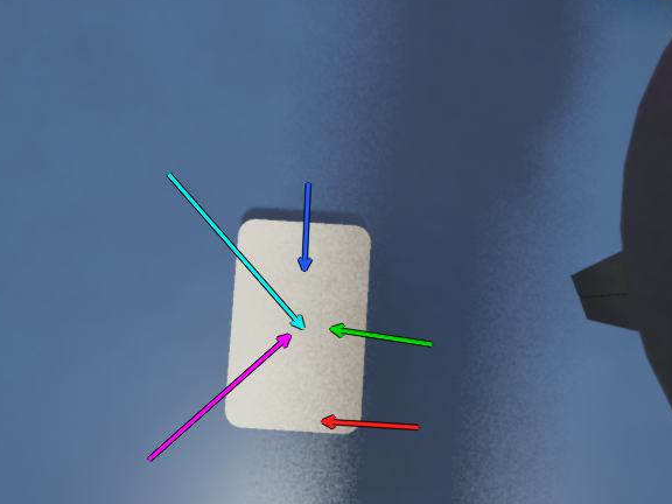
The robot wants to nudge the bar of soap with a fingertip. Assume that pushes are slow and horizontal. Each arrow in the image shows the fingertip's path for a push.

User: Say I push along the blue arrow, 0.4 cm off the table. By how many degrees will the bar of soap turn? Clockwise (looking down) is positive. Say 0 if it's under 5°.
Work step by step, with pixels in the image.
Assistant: The push goes from (308, 184) to (304, 268).
In the image, it goes mostly down.
The center of mass is at (299, 325).
The push's line passes through the center of mass.
Pushing down, through the center of mass, slides it with almost no turn.
Answer: 0
